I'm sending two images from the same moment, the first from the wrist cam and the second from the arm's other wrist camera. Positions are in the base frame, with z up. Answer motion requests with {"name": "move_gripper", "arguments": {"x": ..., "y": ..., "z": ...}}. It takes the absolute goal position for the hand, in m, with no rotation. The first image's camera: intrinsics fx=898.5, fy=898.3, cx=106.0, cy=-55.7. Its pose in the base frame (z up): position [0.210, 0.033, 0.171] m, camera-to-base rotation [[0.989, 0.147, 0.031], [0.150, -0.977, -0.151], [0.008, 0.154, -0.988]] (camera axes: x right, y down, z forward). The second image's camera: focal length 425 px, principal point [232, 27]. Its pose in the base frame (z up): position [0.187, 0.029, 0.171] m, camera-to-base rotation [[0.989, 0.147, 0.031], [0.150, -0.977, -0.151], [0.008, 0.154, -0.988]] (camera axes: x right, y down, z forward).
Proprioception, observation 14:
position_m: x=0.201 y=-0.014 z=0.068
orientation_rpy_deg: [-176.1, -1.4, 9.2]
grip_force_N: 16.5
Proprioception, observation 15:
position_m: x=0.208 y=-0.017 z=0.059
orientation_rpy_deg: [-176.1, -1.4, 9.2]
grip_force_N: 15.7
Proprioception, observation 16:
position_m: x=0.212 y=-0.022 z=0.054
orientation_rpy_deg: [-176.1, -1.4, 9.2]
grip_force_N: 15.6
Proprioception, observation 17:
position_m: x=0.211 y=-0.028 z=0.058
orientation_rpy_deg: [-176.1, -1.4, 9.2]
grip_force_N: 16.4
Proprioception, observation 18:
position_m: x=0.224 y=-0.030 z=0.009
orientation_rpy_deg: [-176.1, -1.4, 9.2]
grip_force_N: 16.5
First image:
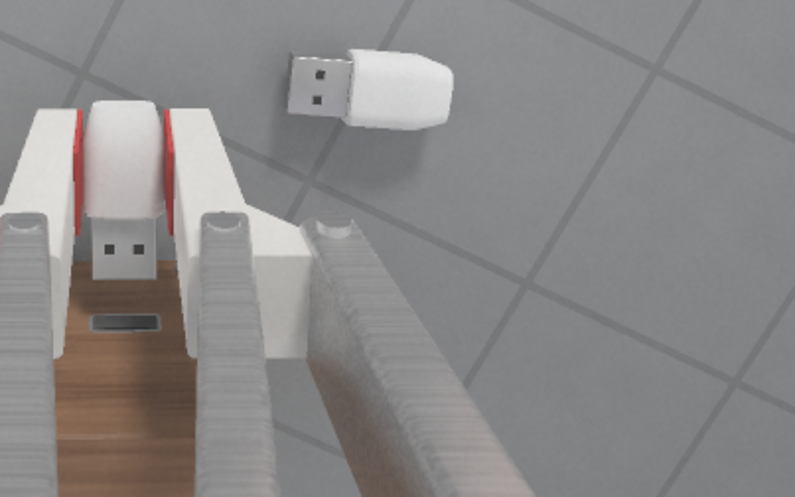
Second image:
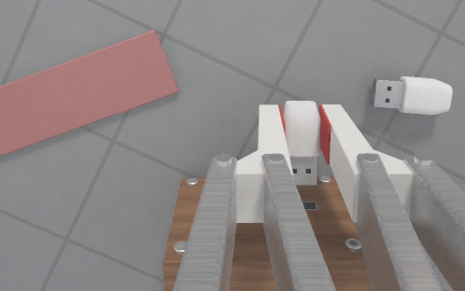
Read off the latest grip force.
16.5 N

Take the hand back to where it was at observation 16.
{"name": "move_gripper", "arguments": {"x": 0.212, "y": -0.022, "z": 0.054}}

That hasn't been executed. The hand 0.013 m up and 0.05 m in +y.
{"name": "move_gripper", "arguments": {"x": 0.224, "y": 0.020, "z": 0.022}}

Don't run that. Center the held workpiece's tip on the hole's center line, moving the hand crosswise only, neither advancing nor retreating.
{"name": "move_gripper", "arguments": {"x": 0.224, "y": -0.030, "z": 0.009}}
